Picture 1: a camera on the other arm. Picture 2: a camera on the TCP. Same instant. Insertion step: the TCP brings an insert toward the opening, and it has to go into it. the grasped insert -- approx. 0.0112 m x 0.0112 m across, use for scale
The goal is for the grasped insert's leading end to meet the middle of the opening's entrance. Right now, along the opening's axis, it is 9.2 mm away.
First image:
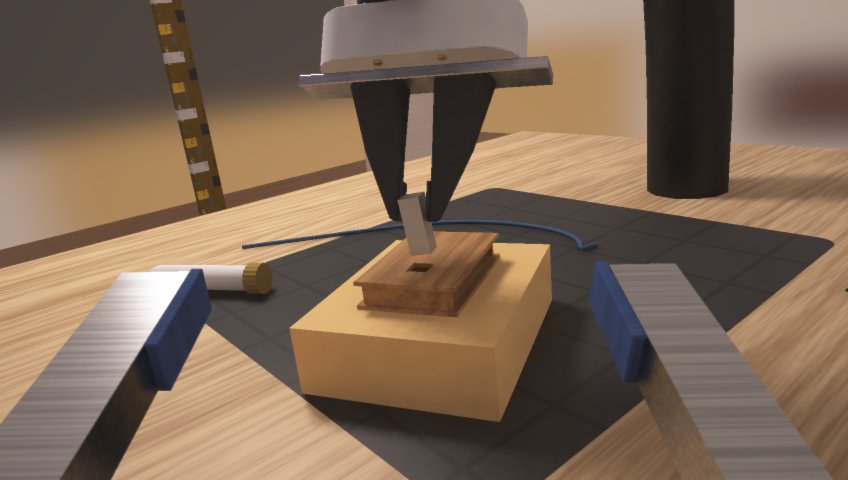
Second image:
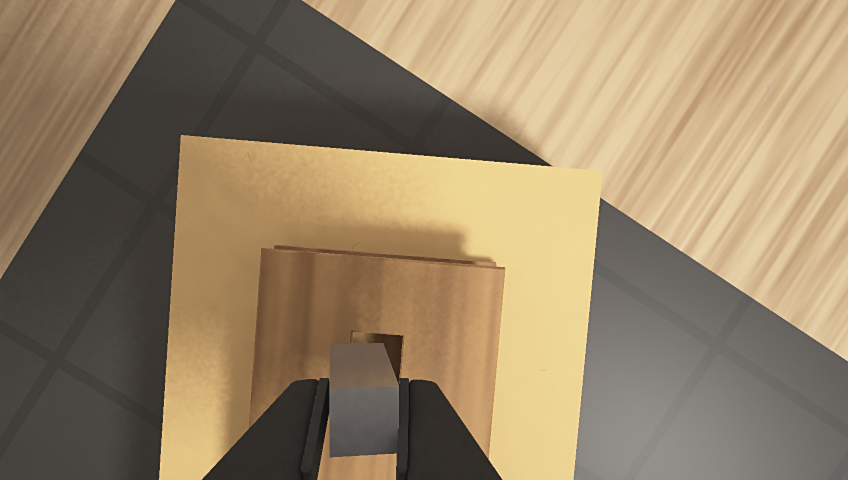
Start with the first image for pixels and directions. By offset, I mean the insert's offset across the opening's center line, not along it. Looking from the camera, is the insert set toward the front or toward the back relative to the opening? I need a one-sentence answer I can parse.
It is set toward the front.
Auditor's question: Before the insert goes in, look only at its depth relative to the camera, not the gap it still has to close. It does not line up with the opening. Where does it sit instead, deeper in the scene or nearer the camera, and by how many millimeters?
Nearer the camera, 1.2 mm
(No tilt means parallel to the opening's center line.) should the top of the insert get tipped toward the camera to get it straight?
yes
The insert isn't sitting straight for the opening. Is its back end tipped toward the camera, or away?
Away
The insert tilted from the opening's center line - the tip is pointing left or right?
right
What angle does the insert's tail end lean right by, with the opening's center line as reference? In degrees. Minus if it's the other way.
-6.4
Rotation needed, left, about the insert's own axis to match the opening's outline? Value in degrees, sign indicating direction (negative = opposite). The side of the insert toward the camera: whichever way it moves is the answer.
4.3
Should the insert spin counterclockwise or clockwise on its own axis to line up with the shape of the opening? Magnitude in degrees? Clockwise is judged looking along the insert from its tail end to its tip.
4.3 degrees clockwise
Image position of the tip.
[424, 251]
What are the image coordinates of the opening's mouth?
[419, 267]
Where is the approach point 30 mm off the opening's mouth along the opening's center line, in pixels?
[413, 213]
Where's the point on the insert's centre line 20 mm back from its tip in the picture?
[415, 215]
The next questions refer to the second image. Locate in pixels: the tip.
[356, 369]
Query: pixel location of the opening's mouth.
[375, 359]
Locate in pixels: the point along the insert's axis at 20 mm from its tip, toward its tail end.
[361, 400]
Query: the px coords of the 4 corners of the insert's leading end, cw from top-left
[330, 344], [383, 342], [383, 394], [330, 396]
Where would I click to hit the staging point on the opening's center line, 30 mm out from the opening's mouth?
[366, 401]
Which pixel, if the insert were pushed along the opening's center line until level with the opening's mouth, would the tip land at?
[360, 358]
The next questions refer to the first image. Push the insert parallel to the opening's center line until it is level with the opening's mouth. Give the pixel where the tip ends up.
[425, 267]
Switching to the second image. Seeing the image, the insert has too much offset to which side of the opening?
The left
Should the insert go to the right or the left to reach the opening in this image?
The right
